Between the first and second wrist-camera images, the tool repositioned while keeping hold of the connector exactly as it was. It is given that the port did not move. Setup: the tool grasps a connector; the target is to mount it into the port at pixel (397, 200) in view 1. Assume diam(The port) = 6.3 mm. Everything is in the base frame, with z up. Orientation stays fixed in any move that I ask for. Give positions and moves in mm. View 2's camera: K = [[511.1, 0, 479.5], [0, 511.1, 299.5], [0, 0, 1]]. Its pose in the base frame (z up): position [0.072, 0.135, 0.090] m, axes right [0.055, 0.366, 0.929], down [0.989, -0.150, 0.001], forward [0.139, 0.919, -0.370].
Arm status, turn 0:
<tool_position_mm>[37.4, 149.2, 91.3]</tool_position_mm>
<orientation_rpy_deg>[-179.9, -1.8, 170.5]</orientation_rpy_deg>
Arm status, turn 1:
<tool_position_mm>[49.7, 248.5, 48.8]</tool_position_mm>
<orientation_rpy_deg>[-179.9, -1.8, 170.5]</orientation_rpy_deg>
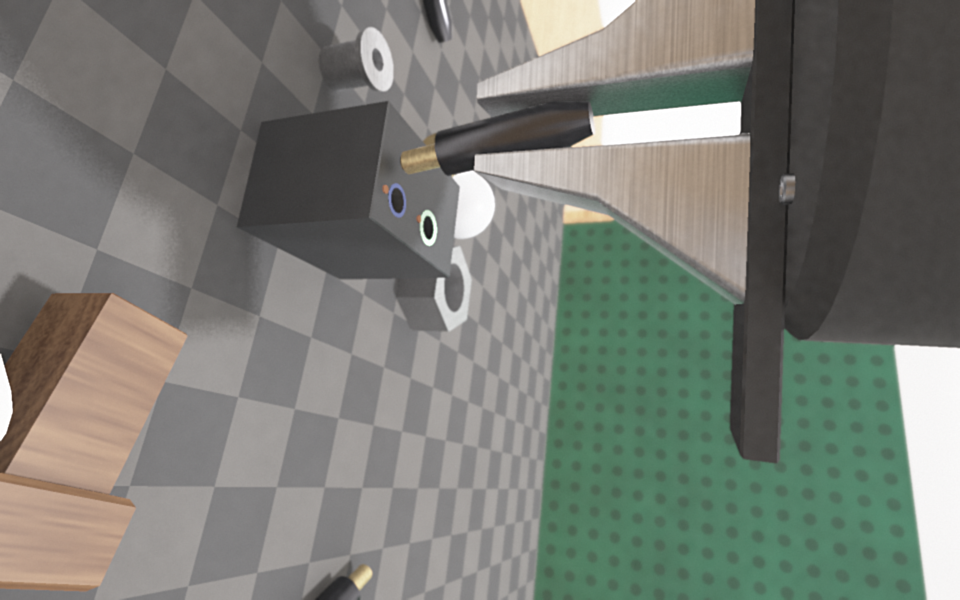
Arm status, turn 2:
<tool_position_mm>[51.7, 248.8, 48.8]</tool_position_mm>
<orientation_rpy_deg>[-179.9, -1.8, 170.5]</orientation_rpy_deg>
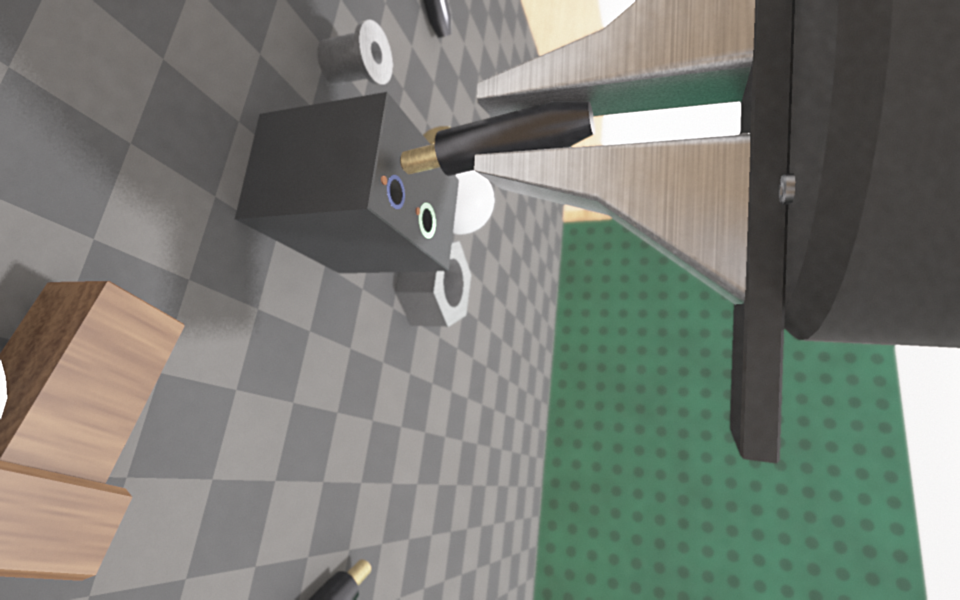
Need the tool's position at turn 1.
[49.7, 248.5, 48.8]
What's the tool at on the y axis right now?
248.8
